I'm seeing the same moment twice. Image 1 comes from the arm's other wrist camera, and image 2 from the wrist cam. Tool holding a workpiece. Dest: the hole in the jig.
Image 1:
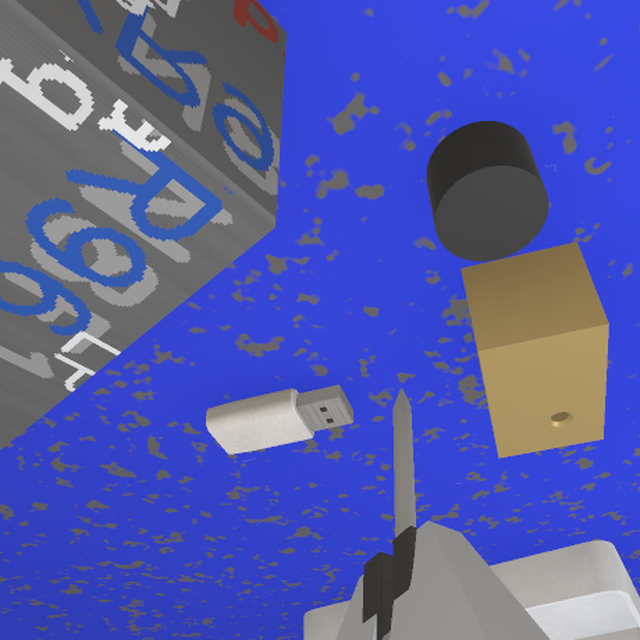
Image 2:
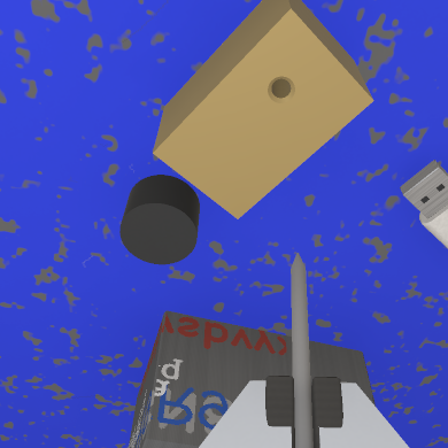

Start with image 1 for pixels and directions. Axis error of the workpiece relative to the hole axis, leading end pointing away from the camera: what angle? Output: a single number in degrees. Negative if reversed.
7
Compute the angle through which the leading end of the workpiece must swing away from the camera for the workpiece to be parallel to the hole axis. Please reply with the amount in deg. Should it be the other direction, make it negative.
-7
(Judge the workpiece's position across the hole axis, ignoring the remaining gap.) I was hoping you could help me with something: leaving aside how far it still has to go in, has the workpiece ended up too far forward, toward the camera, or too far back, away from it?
forward
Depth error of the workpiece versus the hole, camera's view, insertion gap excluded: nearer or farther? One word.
nearer
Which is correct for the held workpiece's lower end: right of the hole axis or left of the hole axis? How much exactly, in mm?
Left, 32 mm
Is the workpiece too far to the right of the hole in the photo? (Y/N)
N
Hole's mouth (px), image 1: (560, 419)
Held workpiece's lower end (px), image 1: (401, 389)
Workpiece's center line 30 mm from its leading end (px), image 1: (405, 513)
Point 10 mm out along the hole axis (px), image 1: (571, 456)
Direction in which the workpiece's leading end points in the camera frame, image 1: [0.01, -0.72, 0.70]
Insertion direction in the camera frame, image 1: [-0.06, -0.79, 0.61]
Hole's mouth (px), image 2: (281, 90)
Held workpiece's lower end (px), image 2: (297, 253)
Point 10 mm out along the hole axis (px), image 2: (284, 110)
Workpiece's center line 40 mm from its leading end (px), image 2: (302, 399)
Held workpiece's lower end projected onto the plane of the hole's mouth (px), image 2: (296, 247)
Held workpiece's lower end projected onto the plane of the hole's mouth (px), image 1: (400, 380)
